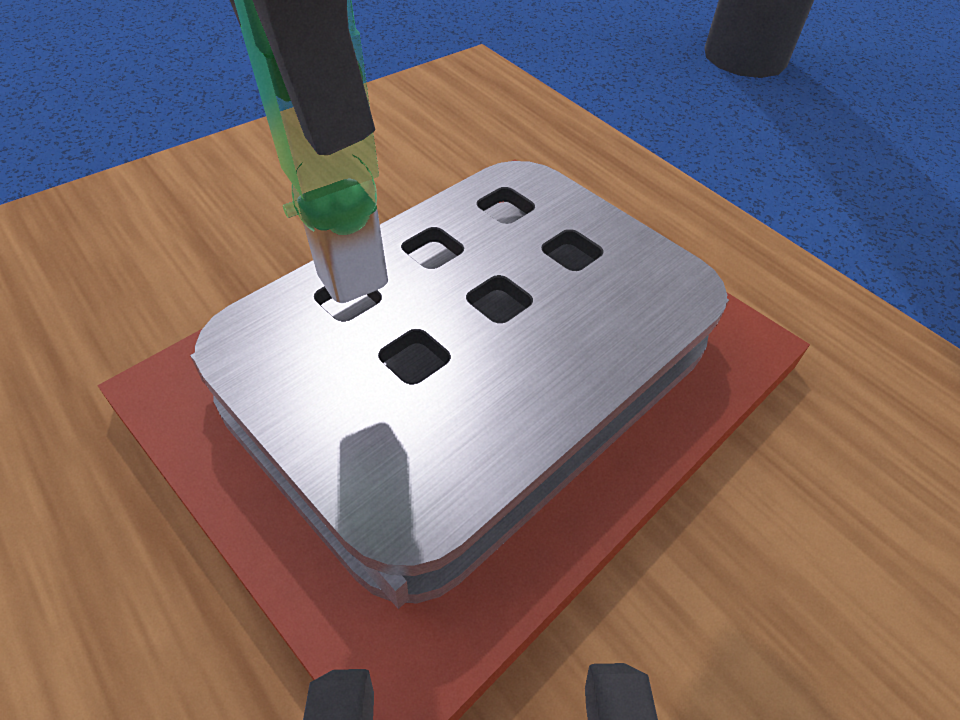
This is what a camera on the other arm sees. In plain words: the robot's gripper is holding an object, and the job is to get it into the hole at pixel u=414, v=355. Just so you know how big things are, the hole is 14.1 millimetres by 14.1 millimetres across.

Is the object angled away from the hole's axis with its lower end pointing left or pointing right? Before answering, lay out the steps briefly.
Lower end at (352, 278)
20 mm back along its center line: (336, 201)
If it were straight, that would be at (341, 200)
The difference has a component of 5.3 px left
At about 5.43 px/mm, that's 5.3 / 5.43 = 1.0 mm
Its top leans asin(1.0 / 20) = 3° that way, so its lower end points right
Answer: right
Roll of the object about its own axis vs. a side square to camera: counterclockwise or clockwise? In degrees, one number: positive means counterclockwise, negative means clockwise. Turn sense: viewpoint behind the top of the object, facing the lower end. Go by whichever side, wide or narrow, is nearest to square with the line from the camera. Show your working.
Across its lower end, its midline runs from (327, 288) to (378, 268)
Square to the camera, that would run from (324, 283) to (380, 273)
So it's rolled about 16° counterclockwise
Answer: 16
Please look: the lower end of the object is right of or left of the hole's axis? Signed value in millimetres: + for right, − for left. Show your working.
Lower end at (352, 278), hole at (414, 355)
Gap along the axis ≈ 29.7 mm
Pushed straight in, it lands at (365, 365)
Its miss has a component of 49.6 px left
Scale that way ≈ 4.07 px/mm
Offset = 49.6 / 4.07 = 12.2 mm
Answer: -12.2
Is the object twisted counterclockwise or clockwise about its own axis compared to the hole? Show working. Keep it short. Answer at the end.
Across its lower end, its midline runs from (327, 288) to (378, 268)
Matched to the hole, that would run from (330, 292) to (374, 264)
So it's rolled about 13° clockwise
Answer: clockwise
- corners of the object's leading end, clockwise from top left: (316, 271), (366, 252), (390, 284), (338, 306)
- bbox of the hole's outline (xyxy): [374, 326, 454, 387]
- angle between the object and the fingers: 7°
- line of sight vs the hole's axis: 39°
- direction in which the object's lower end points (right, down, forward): [0.00, 0.62, 0.78]
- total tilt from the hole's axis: 3°
